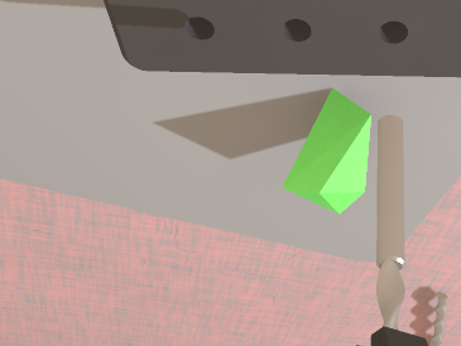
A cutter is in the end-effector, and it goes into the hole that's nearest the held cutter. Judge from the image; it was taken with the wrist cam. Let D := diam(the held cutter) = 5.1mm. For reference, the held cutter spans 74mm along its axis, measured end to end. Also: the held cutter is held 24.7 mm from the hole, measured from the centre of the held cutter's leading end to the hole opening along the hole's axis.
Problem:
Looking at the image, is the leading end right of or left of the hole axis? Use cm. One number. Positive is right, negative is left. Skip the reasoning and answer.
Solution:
-0.07
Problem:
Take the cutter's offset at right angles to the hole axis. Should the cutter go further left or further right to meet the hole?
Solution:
right
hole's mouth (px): (393, 32)
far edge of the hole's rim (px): (393, 43)
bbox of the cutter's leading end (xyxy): [380, 114, 400, 128]
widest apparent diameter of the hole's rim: 29 px
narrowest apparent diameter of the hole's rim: 22 px
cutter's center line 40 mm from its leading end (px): (390, 299)
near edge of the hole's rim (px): (393, 21)
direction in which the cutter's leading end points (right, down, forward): [0.00, -0.86, 0.50]
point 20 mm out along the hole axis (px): (394, 103)
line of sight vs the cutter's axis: 48 degrees
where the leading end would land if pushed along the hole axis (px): (390, 33)
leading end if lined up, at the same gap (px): (394, 121)
